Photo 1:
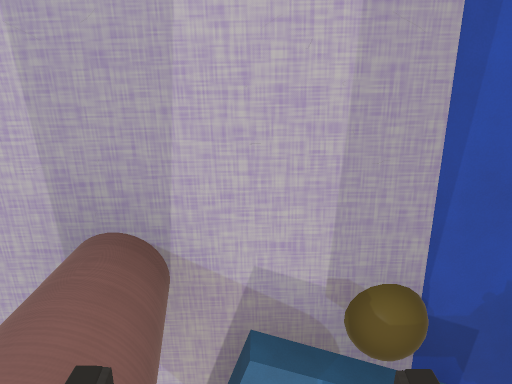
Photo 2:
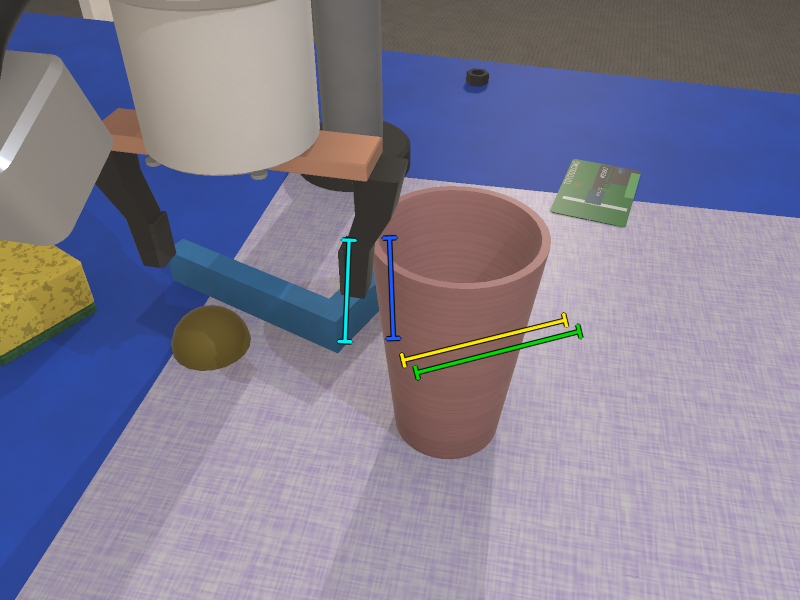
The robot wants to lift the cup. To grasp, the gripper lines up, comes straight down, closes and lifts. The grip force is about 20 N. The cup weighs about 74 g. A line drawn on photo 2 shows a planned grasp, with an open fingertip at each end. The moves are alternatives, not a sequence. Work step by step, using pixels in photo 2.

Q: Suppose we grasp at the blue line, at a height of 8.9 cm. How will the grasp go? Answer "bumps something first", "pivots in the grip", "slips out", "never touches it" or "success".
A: Open fingertips: (389, 237) and (393, 338)
Way in: clear.
The fingers overlap it by 2.5 cm from their tips.
They meet a corner or a slope.
That's too steep for friction to hold.
Answer: slips out

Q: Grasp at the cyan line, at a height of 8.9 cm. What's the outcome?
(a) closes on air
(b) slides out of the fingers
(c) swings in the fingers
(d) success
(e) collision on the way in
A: Open fingertips: (349, 240) and (345, 341)
Way in: clear.
Between the pads: nothing. They close 0.5 cm to the side of it.
Answer: a
